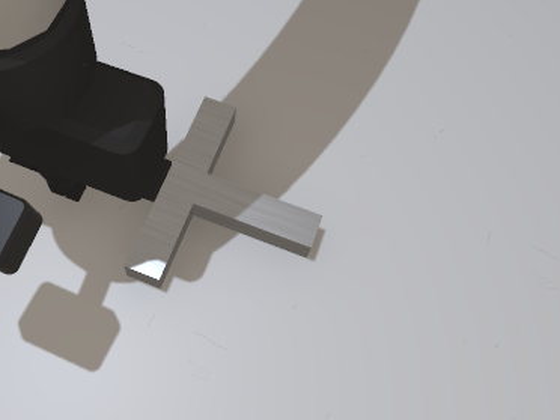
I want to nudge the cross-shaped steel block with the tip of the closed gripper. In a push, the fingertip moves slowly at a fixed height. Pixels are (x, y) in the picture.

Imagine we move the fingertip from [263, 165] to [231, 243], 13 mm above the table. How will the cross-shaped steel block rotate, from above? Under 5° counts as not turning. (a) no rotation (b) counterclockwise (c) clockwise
c
